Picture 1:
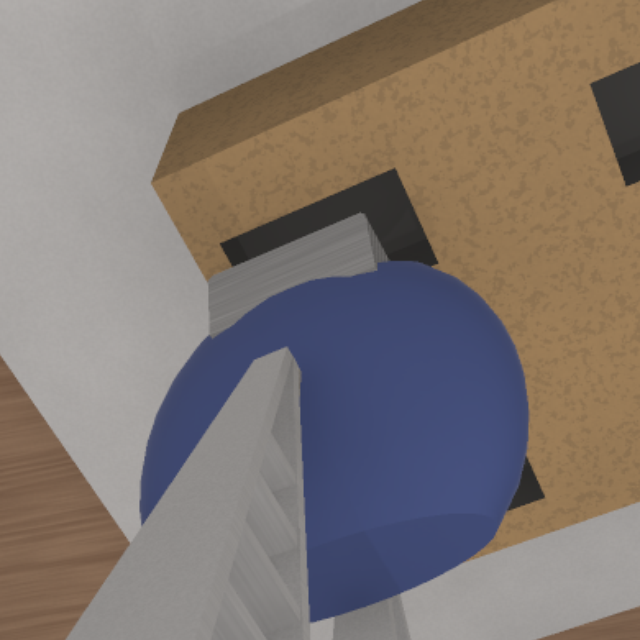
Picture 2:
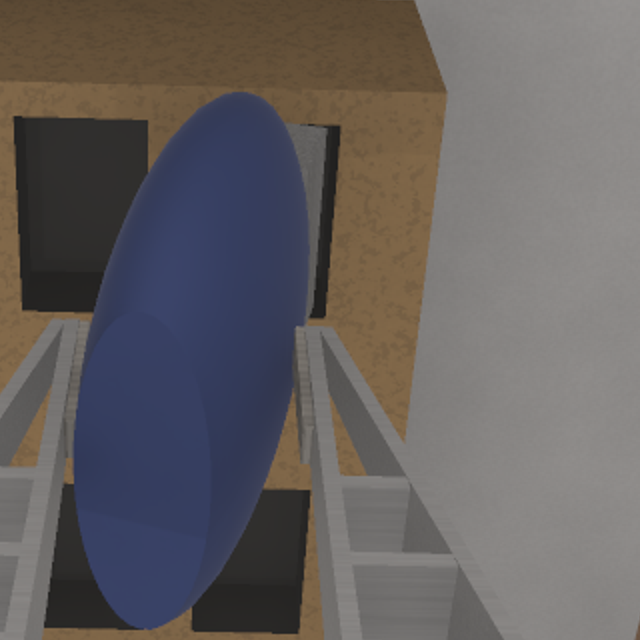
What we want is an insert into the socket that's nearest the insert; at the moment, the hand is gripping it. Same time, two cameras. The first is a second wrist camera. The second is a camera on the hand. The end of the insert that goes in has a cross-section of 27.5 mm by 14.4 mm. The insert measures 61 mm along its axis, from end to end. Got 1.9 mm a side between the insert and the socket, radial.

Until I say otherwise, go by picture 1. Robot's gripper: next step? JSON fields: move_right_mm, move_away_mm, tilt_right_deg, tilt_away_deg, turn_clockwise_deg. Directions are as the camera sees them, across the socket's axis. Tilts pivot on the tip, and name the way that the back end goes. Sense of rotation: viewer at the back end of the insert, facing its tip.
{"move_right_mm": 4.1, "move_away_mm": -2.2, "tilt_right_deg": -7, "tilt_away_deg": -13, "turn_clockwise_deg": 0}
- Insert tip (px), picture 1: (303, 274)
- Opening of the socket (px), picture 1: (329, 253)
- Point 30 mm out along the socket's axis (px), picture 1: (327, 340)
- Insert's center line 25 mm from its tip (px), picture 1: (317, 379)
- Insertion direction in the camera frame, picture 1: [0.01, -0.50, 0.87]
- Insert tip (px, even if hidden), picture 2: (270, 207)
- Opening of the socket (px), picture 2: (268, 224)
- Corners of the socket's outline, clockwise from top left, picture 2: (206, 121), (341, 125), (325, 319), (200, 315)
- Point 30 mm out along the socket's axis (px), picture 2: (276, 342)
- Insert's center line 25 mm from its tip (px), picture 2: (226, 301)
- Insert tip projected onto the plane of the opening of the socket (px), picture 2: (269, 195)
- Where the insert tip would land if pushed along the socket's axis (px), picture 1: (304, 264)
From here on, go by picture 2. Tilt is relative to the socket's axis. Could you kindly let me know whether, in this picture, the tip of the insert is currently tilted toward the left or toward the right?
The tip is tilted toward the right.
